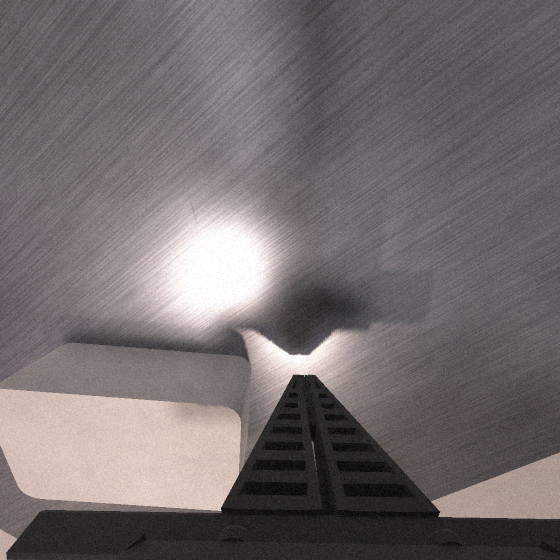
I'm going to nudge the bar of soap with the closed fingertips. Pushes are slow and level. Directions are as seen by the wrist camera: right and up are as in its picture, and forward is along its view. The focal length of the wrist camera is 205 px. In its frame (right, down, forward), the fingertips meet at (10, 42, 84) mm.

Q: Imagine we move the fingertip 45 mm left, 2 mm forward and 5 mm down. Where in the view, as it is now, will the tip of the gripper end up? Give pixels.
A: (196, 390)

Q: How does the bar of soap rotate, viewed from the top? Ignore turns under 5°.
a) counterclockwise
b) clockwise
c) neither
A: a

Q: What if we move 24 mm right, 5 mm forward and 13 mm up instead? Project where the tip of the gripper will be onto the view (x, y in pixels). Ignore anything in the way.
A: (357, 347)

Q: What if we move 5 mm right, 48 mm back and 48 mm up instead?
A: (365, 247)
